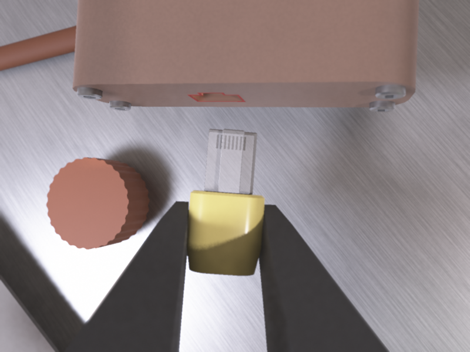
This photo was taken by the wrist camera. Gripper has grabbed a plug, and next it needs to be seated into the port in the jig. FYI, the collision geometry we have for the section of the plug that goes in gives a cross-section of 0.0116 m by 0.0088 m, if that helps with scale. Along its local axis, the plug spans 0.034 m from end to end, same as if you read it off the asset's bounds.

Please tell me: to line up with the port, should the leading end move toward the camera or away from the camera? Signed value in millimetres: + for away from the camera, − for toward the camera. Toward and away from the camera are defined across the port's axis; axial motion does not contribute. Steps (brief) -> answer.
Leading end at (232, 132), port at (217, 98)
Gap along the axis ≈ 8.9 mm
Pushed straight in, it lands at (234, 96)
Its miss has a component of 2.8 px toward the camera
Scale that way ≈ 0.85 px/mm
Offset = 2.8 / 0.85 = 3.3 mm
Answer: 3.3
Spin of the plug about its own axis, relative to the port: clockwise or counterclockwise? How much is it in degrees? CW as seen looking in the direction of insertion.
17° clockwise
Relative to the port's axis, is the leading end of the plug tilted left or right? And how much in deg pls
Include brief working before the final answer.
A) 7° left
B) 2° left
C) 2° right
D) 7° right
Leading end at (232, 132)
30 mm back along its center line: (223, 253)
If it were straight, that would be at (226, 254)
The difference has a component of 3.4 px left
At about 4.08 px/mm, that's 3.4 / 4.08 = 0.8 mm
Its back end leans asin(0.8 / 30) = 2° that way, so its leading end points right
Answer: C
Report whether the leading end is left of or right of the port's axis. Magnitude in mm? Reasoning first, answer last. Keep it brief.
Leading end at (232, 132), port at (217, 98)
Gap along the axis ≈ 8.9 mm
Pushed straight in, it lands at (234, 96)
Its miss has a component of 17.1 px right
Scale that way ≈ 3.98 px/mm
Offset = 17.1 / 3.98 = 4.3 mm
Answer: 4.3 mm right
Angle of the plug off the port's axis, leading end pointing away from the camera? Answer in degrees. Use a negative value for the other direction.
0
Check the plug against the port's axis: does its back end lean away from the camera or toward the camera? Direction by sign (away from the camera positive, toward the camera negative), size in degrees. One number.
0
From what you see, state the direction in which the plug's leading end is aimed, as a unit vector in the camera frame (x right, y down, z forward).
[0.08, -1.00, 0.02]
